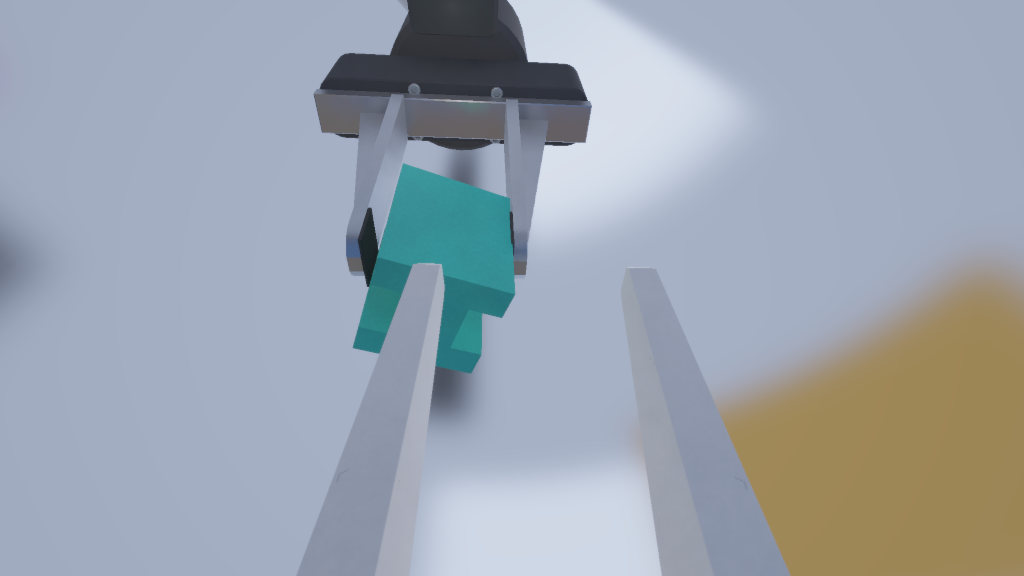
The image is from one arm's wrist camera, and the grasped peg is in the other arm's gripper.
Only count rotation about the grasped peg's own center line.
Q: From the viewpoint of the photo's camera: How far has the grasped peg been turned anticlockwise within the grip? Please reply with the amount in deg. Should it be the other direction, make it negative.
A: -19

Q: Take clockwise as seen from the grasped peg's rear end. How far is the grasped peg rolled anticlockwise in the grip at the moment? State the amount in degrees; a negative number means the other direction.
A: +19

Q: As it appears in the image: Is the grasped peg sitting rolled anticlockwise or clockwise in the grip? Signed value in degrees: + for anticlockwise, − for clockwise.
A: -19

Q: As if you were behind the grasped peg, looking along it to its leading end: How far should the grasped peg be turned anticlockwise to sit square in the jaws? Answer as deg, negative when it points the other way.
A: -19
